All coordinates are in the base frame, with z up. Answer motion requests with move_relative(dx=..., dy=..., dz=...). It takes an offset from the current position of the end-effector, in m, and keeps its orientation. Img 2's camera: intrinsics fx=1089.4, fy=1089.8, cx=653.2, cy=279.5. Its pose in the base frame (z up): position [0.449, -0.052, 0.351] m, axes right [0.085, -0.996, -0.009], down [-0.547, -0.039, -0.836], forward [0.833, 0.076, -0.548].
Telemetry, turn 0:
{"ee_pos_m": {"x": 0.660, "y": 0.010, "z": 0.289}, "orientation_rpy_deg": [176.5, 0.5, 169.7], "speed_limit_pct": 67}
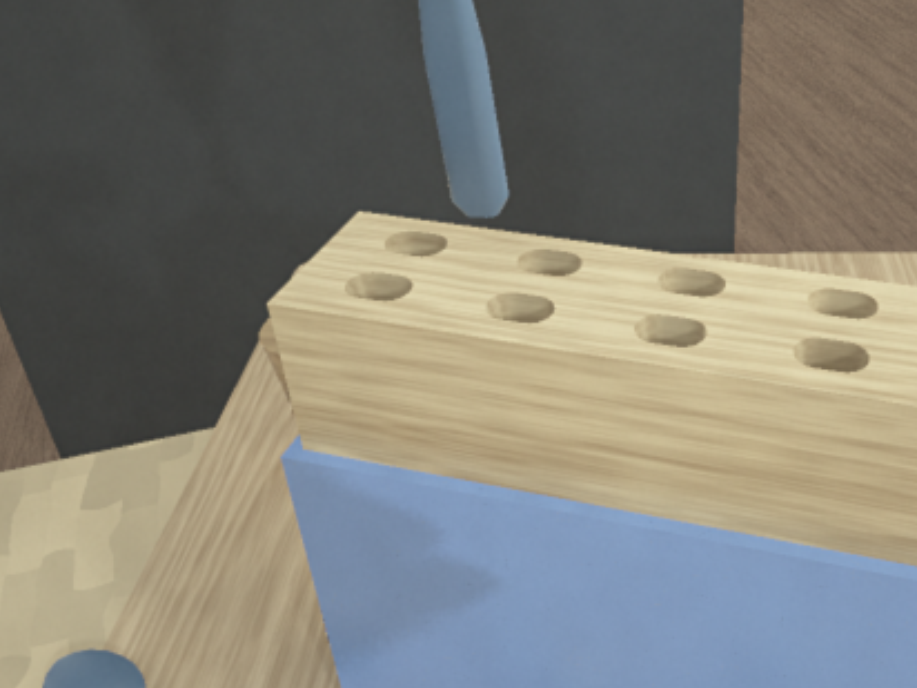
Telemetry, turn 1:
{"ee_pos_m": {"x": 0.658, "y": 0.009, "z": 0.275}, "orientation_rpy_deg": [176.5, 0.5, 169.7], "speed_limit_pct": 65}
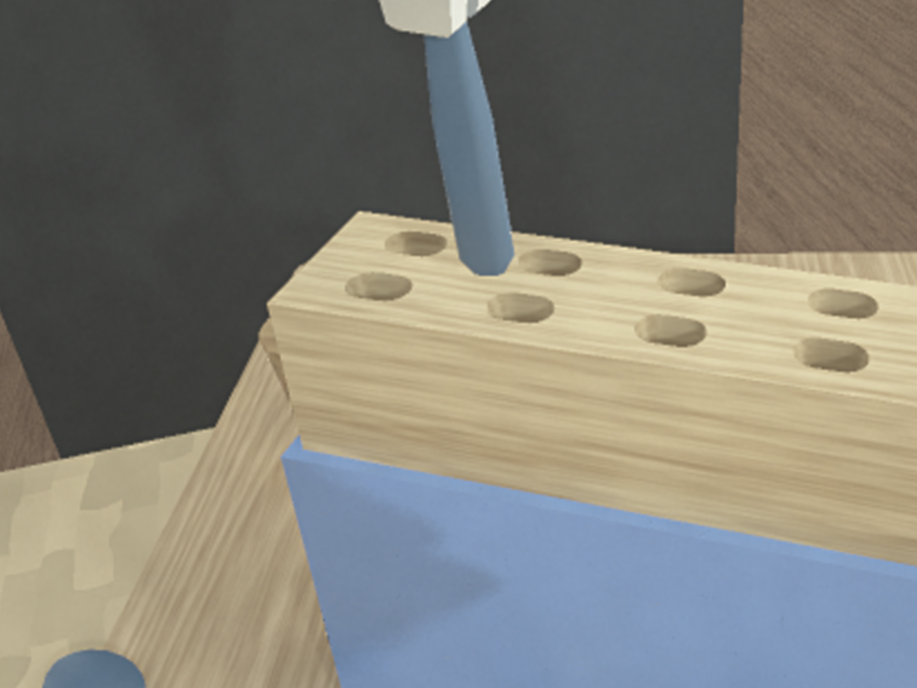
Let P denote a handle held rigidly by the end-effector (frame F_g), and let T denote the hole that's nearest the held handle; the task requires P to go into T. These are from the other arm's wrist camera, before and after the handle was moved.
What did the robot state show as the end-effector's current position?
{"x": 0.658, "y": 0.009, "z": 0.275}

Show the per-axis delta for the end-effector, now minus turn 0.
{"x": -0.002, "y": -0.001, "z": -0.014}
